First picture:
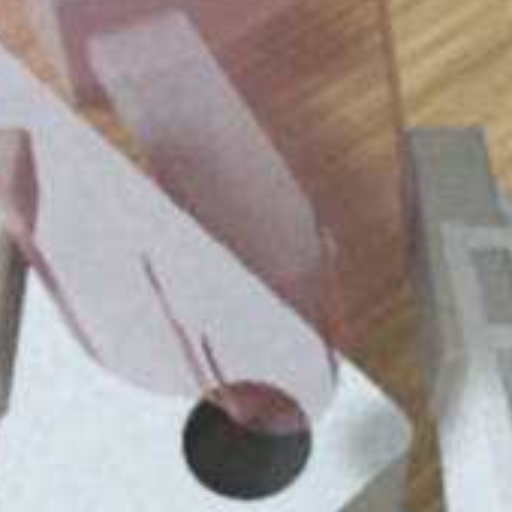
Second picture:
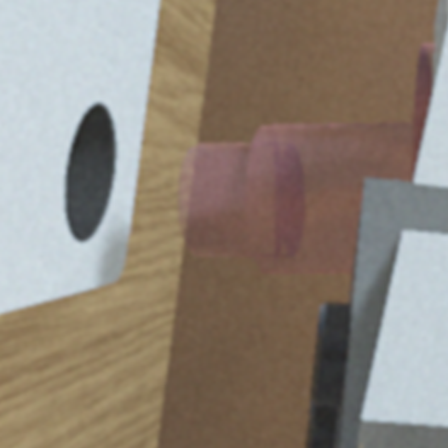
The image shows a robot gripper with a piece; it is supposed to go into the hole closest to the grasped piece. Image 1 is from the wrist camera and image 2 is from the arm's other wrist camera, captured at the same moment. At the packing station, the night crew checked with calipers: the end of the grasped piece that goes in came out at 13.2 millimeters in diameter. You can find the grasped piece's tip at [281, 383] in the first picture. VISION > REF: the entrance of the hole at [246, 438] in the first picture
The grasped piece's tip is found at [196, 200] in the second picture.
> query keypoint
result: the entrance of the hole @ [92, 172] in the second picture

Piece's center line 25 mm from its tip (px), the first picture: [235, 249]
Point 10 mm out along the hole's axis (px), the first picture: [243, 397]
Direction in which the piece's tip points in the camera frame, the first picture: [0.21, 0.64, 0.74]
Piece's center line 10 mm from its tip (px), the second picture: [281, 199]
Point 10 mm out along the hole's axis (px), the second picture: [182, 182]
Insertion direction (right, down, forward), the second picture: [-0.99, -0.12, -0.04]
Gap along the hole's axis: 10.9 mm
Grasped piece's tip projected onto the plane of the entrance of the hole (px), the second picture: [102, 189]
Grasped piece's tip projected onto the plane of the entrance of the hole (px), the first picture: [282, 429]
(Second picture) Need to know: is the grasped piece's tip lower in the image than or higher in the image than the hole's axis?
Lower
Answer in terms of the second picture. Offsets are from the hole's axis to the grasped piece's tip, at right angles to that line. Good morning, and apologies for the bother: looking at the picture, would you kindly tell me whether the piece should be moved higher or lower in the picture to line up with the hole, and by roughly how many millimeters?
Higher, by 1.8 mm
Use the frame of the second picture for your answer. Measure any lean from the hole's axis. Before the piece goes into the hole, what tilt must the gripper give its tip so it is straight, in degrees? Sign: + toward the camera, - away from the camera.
+6°
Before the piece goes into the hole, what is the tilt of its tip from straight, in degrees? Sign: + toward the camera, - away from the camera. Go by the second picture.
-6°
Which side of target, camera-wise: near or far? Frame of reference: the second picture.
Far.
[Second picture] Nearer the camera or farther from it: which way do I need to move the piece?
Nearer the camera.
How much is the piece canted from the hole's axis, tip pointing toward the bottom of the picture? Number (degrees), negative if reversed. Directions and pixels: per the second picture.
7
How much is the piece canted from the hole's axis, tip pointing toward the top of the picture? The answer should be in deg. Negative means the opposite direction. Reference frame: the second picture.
-7
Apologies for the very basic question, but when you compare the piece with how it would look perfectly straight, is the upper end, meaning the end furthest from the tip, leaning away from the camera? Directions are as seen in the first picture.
Yes
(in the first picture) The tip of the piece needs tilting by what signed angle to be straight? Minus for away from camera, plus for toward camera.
-2°
